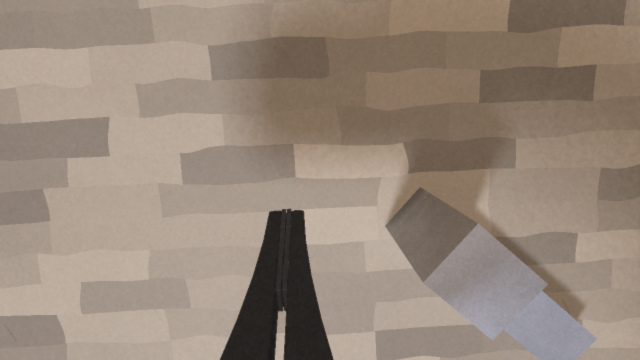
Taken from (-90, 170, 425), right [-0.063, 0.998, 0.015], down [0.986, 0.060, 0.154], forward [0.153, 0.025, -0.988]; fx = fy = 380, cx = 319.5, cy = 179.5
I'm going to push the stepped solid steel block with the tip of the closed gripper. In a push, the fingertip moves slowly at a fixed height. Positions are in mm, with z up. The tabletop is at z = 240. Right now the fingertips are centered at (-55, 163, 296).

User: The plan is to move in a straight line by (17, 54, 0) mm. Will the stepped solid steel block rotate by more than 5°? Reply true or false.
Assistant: false

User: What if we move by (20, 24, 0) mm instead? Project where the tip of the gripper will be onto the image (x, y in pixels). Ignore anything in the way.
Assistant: (351, 276)

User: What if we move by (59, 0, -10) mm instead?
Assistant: (281, 356)
